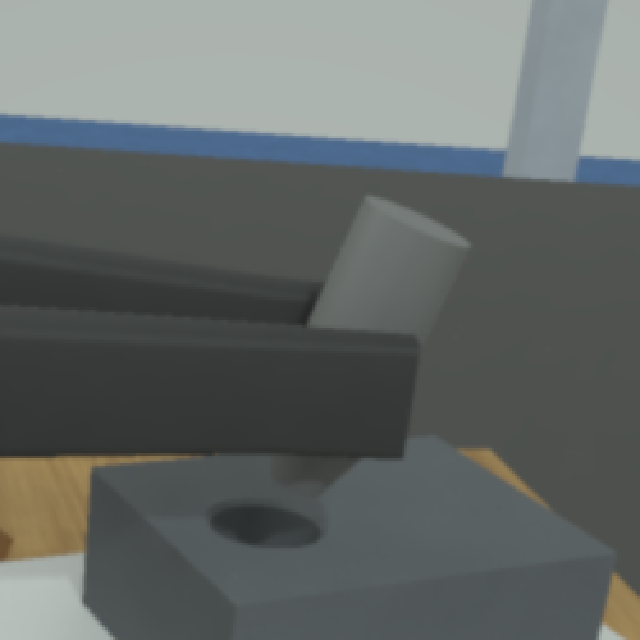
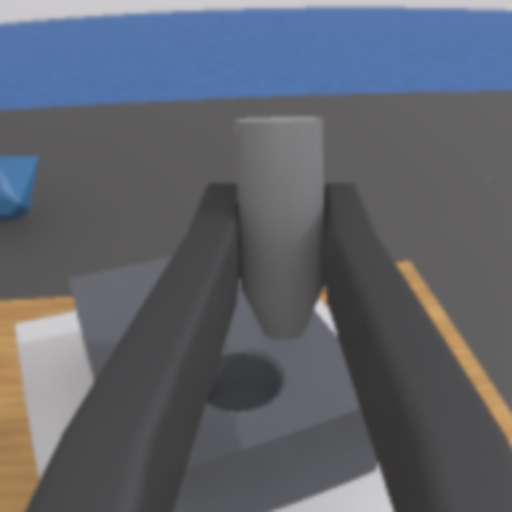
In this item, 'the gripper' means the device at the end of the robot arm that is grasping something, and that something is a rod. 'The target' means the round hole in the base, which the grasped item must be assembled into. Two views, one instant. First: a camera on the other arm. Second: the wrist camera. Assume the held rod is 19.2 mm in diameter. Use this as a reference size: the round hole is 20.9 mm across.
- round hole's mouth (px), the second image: (238, 378)
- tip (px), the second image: (283, 332)
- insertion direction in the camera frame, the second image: [0.00, 0.91, 0.41]
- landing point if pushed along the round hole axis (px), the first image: (286, 548)
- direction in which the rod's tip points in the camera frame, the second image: [0.02, 0.99, 0.11]

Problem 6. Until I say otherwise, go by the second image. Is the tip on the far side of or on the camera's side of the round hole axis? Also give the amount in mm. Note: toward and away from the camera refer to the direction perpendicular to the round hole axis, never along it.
far side, 2.6 mm
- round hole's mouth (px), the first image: (266, 522)
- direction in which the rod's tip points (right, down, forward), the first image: [-0.39, 0.84, 0.38]
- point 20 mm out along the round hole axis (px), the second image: (234, 315)
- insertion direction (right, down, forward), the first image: [-0.10, 0.89, 0.44]

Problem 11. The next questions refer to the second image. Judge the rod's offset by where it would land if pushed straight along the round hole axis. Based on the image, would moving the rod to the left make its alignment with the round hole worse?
No

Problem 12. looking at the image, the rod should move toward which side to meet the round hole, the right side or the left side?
the left side
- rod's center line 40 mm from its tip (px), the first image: (392, 276)
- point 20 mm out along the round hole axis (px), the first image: (278, 420)
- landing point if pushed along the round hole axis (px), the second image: (283, 369)

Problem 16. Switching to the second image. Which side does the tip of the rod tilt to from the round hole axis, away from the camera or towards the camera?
towards

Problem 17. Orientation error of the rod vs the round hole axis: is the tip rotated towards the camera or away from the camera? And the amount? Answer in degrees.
towards, 18 degrees
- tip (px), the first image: (294, 484)
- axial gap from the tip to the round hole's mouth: 12.4 mm
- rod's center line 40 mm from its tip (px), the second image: (279, 163)
